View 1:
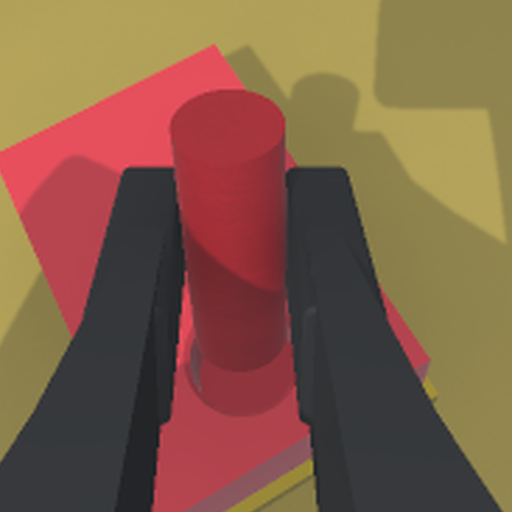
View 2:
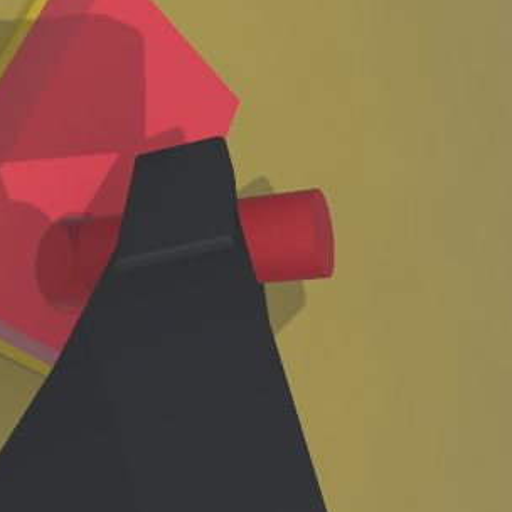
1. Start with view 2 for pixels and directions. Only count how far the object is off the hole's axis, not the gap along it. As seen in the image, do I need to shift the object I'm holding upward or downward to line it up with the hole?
downward

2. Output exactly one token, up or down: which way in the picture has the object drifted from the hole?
up

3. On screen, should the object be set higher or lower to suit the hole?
lower

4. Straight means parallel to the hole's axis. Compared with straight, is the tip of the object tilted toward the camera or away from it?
The tip is tilted 17° toward the camera.

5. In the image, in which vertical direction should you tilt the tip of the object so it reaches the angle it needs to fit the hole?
Up

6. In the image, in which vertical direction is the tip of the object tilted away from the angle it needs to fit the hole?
Down

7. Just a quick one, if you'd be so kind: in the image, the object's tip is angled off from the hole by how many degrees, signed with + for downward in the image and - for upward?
+9°

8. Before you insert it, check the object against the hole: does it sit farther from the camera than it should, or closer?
Farther

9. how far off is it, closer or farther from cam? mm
farther, 2.0 mm
